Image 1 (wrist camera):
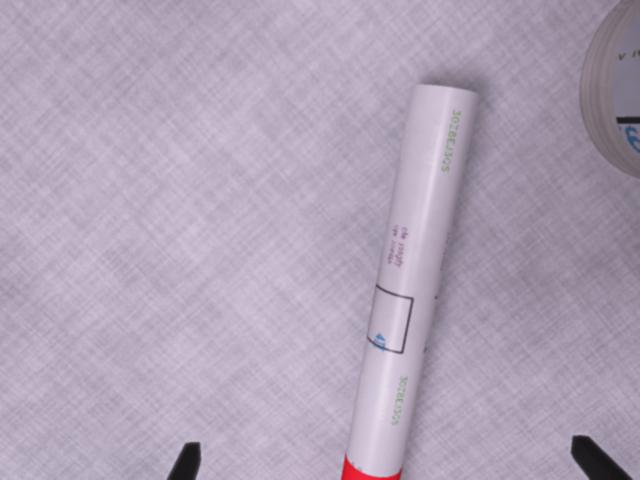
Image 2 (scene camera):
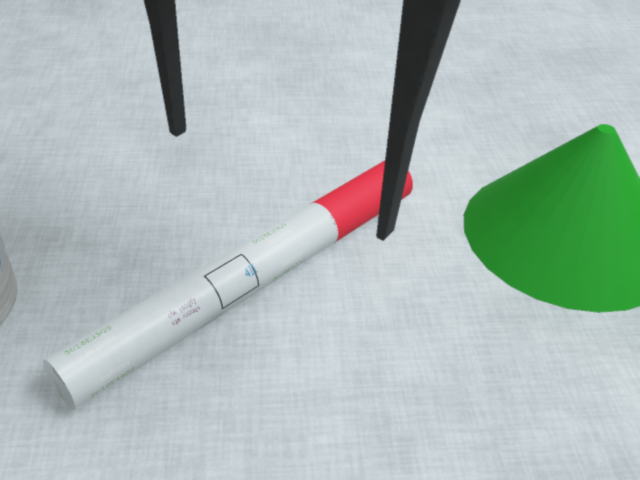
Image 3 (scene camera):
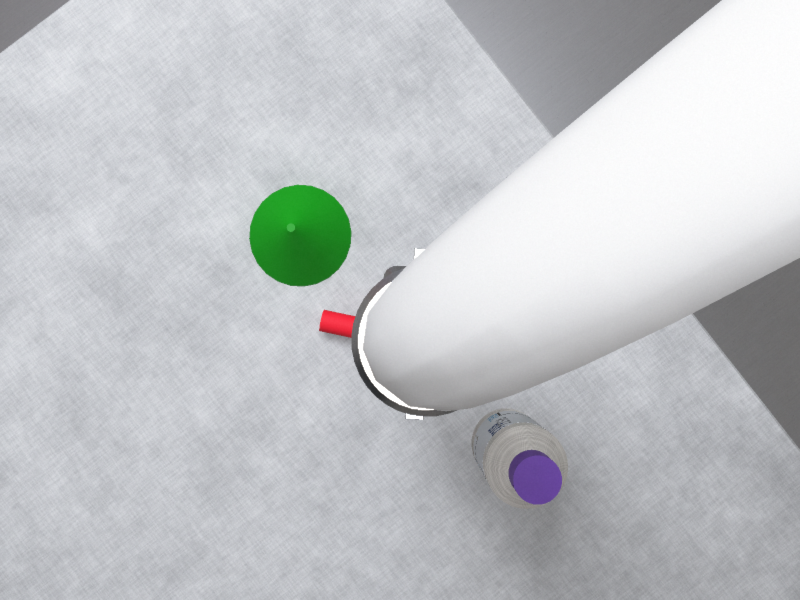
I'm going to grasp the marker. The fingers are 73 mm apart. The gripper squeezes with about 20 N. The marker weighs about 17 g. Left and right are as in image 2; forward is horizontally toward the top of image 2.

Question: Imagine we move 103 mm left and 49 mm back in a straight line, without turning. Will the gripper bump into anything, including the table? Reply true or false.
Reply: true
